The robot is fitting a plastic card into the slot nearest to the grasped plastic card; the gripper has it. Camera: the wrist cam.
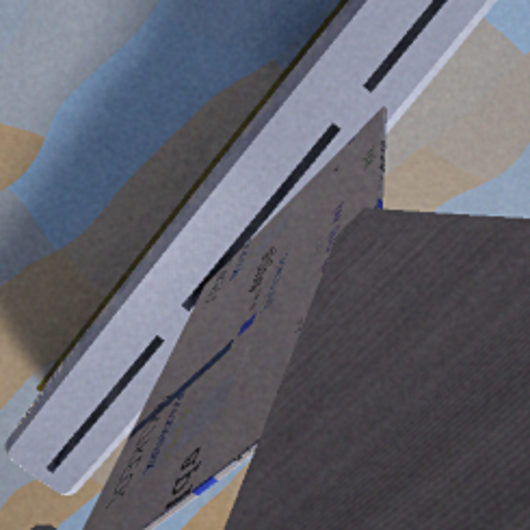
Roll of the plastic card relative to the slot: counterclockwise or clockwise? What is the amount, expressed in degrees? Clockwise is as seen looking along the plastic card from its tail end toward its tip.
4 degrees clockwise
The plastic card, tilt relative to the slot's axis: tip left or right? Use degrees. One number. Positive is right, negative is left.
3
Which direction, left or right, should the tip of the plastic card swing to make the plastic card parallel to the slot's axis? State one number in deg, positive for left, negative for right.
3
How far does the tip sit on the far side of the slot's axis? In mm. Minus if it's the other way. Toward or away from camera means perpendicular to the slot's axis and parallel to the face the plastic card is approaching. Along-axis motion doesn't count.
-10.6
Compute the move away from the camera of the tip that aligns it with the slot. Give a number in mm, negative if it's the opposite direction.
10.6
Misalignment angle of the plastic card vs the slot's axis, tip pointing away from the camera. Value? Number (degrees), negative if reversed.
-6
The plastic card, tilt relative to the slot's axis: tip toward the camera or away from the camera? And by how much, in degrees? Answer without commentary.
6 degrees toward
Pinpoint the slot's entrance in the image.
(257, 221)
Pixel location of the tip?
(291, 201)
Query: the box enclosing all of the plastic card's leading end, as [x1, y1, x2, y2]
[209, 110, 382, 282]
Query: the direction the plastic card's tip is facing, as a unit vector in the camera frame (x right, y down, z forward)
[0.11, -0.27, 0.96]
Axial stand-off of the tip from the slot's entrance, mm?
13.9 mm
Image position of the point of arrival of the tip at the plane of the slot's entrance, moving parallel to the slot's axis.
(294, 184)
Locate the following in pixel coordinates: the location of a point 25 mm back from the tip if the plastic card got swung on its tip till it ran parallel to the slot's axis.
(283, 243)
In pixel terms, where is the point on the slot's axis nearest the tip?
(250, 242)
